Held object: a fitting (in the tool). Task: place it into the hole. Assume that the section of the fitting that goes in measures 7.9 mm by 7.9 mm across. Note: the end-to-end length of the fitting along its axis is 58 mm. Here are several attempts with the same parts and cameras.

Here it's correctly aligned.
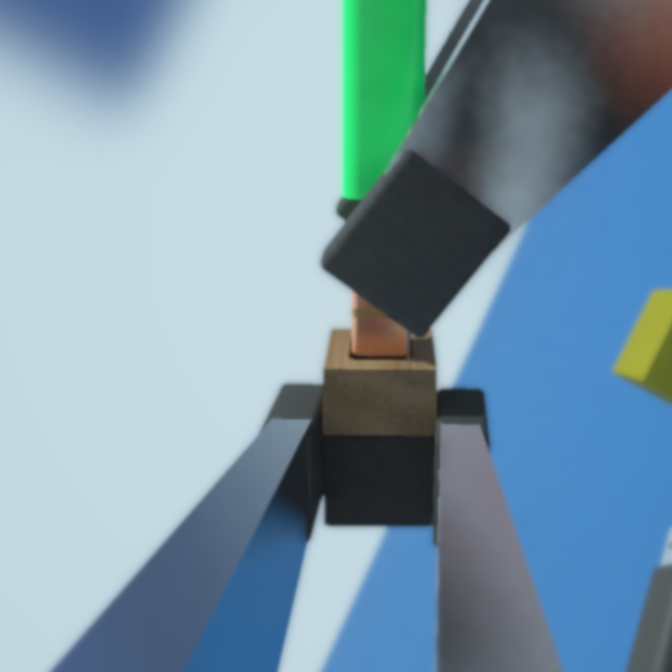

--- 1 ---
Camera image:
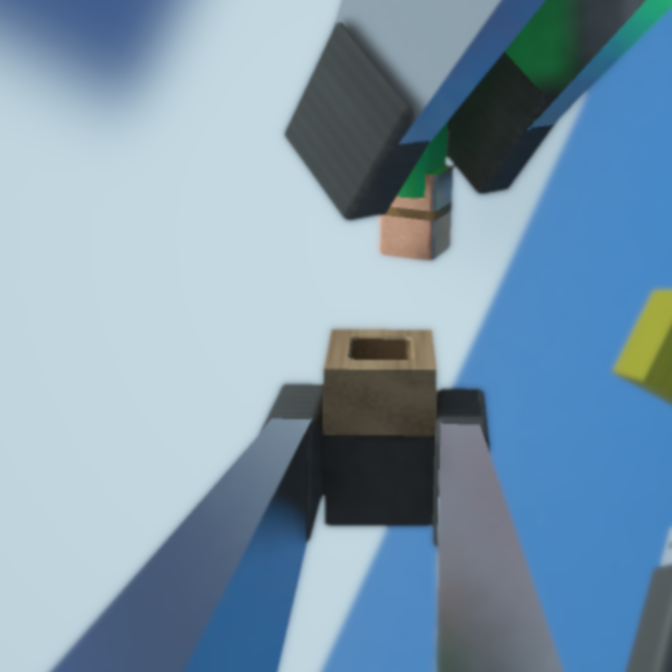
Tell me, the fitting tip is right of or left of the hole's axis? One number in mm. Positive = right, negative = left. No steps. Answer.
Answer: 4.5
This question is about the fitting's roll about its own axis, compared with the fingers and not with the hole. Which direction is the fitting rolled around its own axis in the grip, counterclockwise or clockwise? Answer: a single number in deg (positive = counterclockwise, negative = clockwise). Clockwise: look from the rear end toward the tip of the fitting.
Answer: 25
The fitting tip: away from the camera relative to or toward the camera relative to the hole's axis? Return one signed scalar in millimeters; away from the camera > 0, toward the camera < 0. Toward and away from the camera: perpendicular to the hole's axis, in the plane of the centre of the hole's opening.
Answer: -0.5
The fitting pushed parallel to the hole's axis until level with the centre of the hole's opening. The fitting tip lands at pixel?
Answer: (413, 349)

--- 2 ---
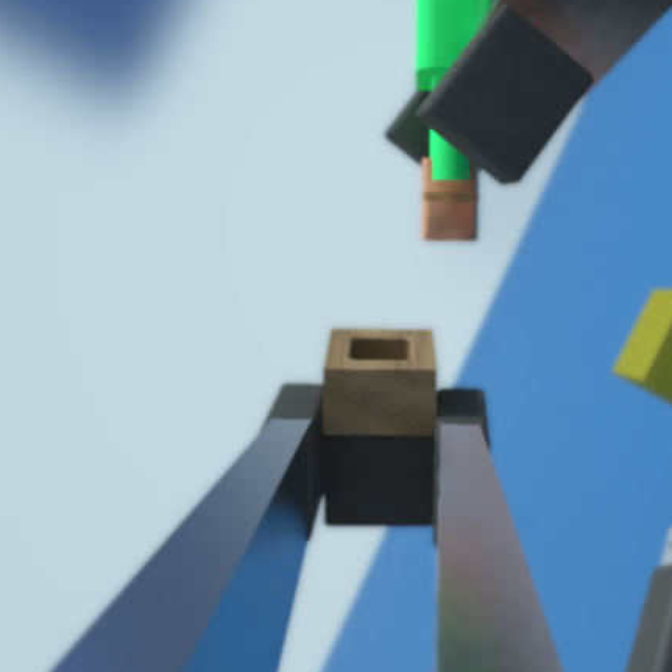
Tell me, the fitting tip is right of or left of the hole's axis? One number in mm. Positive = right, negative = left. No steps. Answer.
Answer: 9.3
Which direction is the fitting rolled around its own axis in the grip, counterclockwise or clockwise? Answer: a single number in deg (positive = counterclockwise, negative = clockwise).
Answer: -11
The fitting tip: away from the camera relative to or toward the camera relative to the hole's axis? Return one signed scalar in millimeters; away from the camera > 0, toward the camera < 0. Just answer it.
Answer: 6.6
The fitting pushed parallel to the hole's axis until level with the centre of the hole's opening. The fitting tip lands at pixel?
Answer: (446, 331)

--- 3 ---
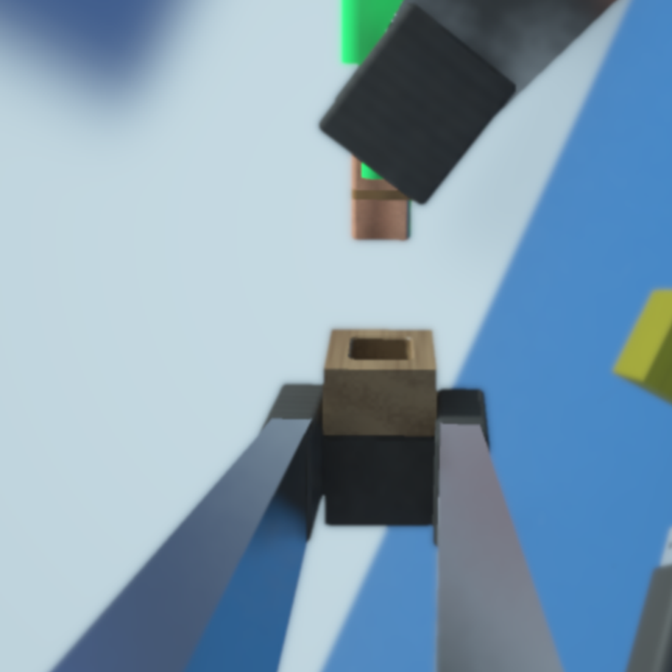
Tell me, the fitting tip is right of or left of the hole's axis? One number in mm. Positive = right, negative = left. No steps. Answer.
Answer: -0.2
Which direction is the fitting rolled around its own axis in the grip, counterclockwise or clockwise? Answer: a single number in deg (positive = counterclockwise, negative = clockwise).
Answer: 0
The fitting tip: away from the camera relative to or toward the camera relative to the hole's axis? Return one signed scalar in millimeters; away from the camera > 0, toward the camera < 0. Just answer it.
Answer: 0.0
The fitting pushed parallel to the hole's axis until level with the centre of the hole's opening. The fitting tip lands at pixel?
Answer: (380, 347)

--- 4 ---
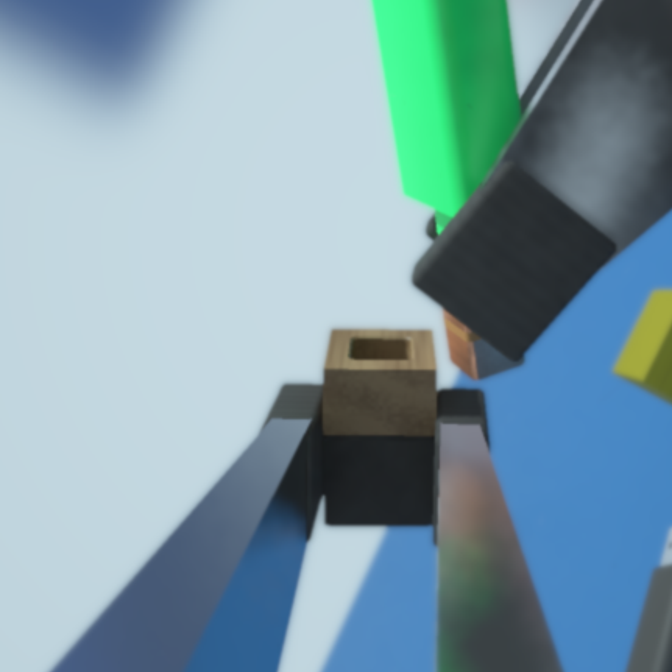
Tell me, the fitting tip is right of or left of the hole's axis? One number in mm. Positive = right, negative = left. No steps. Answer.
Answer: 14.5
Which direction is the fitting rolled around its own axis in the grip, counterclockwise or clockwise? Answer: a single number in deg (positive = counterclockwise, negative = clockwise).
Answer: 27
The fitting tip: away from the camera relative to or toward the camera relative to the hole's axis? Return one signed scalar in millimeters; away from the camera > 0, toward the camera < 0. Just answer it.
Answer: -6.5
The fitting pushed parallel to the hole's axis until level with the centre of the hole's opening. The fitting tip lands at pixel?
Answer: (487, 369)

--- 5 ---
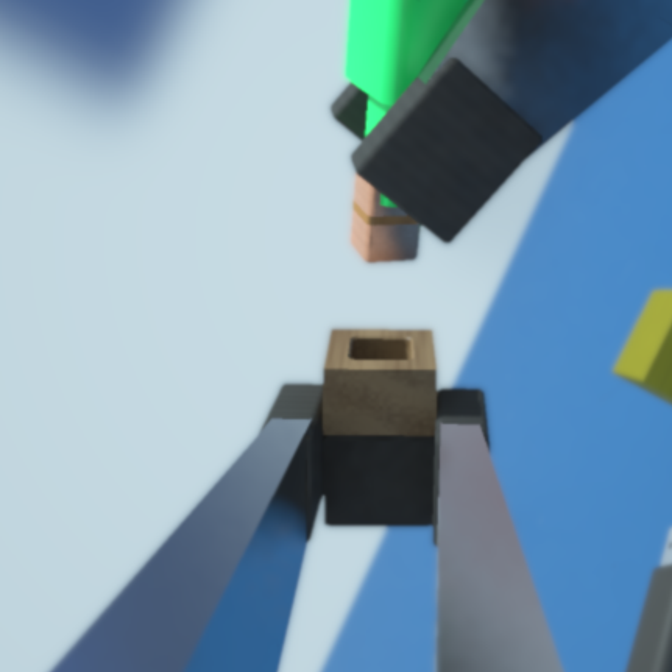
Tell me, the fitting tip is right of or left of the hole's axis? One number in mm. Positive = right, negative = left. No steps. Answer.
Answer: 0.1
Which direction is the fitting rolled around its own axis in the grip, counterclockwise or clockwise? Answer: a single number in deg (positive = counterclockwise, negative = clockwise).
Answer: 10
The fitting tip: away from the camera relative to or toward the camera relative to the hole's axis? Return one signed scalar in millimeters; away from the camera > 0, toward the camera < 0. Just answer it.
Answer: 3.9
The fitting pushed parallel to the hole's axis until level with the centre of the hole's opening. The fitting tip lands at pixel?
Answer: (382, 337)

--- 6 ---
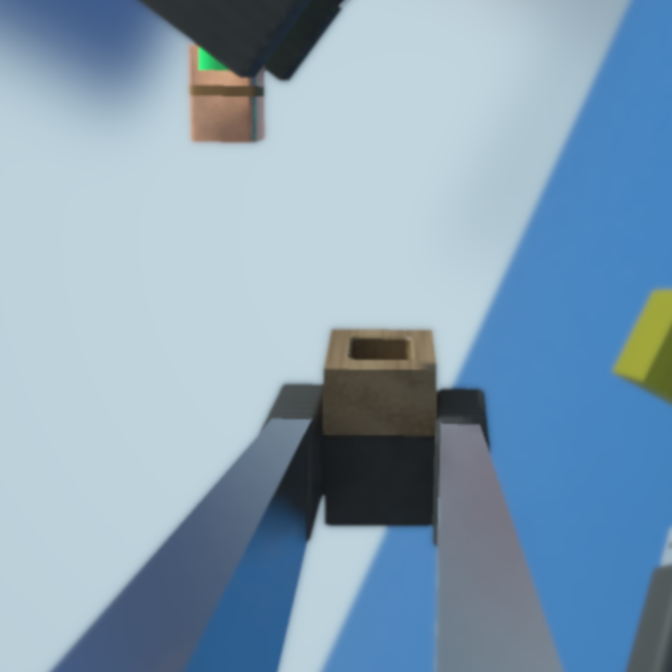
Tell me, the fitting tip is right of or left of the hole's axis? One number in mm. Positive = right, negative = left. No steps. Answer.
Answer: -19.5
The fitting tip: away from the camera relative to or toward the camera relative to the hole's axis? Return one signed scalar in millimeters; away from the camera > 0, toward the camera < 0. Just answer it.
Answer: -4.1
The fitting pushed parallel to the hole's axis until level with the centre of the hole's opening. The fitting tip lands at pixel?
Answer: (236, 363)
